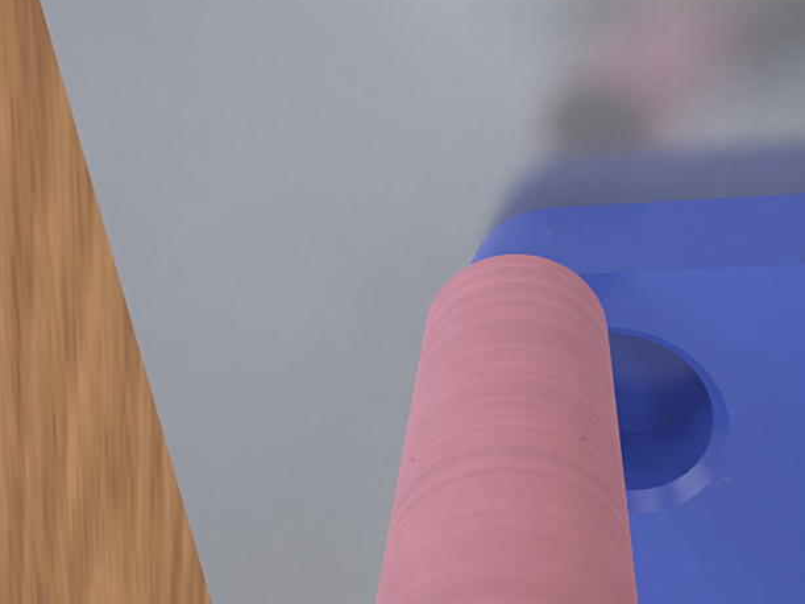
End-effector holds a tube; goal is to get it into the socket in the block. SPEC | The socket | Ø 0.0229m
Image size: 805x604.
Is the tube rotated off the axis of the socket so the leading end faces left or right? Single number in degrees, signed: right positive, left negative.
-11

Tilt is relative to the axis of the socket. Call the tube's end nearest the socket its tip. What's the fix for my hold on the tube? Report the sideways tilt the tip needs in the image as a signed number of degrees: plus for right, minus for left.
11°

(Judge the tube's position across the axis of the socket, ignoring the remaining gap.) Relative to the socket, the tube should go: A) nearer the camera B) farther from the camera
B

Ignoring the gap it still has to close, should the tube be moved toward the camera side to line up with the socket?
No
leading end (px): [516, 335]
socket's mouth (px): [619, 423]
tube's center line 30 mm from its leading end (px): [510, 528]
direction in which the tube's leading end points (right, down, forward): [0.00, -0.34, 0.94]
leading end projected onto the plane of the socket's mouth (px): [537, 282]
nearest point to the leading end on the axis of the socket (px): [607, 487]
